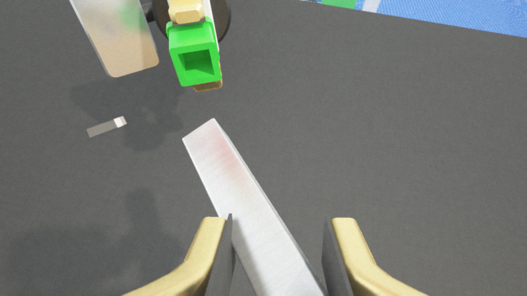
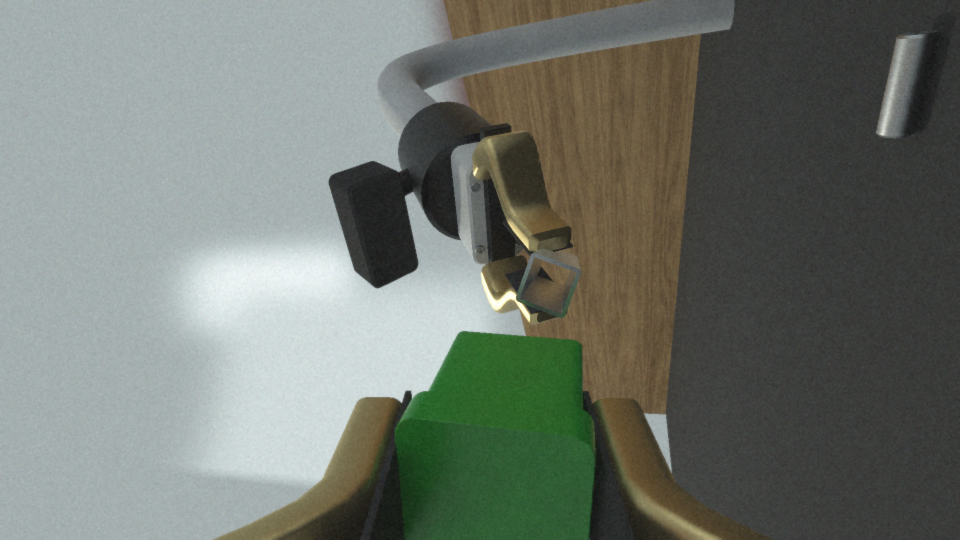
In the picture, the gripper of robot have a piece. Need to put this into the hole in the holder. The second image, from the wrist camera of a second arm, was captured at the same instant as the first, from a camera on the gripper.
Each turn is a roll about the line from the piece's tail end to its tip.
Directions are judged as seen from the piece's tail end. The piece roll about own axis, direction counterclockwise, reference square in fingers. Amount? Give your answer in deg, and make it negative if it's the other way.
17.2
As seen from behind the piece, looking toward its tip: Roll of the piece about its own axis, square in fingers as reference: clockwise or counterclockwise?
counterclockwise
